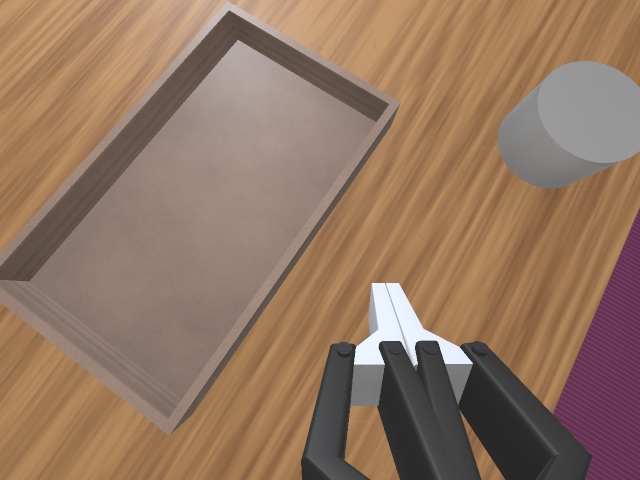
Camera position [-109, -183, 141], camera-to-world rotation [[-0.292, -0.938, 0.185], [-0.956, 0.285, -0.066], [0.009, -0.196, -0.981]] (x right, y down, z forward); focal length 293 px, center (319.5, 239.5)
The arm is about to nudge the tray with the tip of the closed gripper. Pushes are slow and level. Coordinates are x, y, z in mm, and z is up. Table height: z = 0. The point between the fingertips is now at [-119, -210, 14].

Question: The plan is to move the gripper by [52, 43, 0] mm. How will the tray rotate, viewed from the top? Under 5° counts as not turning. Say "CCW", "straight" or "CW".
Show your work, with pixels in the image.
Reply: The push goes from [383, 301] to [253, 217].
In the image, it goes mostly left.
The center of mass is at [214, 196]. Projected to the push's height, it's at [207, 190].
The push's line passes through the center of mass.
Pushing left, through the center of mass, slides it with almost no turn.
Answer: straight

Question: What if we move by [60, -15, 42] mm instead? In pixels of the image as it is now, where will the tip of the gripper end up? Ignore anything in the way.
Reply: [395, 109]

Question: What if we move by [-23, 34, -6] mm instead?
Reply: [321, 379]

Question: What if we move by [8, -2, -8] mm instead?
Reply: [378, 282]
